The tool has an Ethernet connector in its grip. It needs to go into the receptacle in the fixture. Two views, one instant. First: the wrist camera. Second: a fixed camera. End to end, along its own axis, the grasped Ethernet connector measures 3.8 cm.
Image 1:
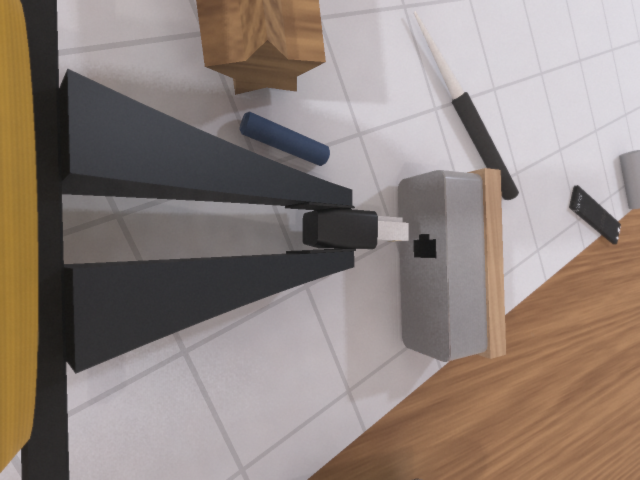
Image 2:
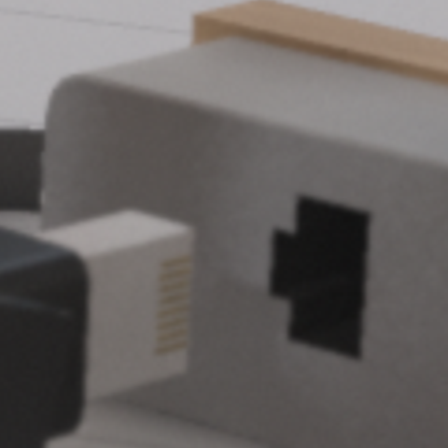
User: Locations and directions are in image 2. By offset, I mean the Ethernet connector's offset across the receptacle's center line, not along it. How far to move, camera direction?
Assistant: 6.0 mm toward the camera.

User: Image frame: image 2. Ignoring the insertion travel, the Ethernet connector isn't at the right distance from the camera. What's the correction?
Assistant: Bring it closer to the camera.

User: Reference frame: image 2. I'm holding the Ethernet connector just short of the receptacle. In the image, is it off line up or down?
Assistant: up

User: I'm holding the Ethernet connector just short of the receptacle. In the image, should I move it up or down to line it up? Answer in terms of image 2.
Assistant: down
